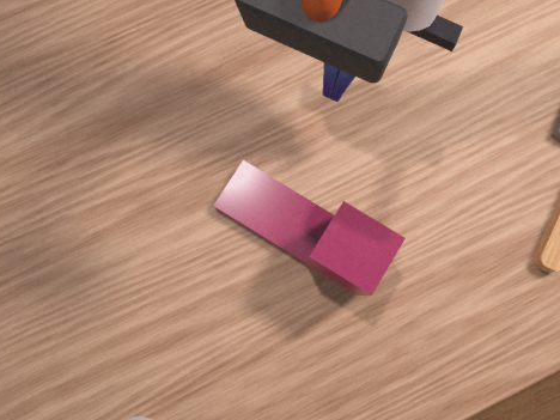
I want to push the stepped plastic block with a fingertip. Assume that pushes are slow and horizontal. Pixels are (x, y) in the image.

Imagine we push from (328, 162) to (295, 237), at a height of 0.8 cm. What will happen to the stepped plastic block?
It slides, and turns counterclockwise by about 30° (seen from above).
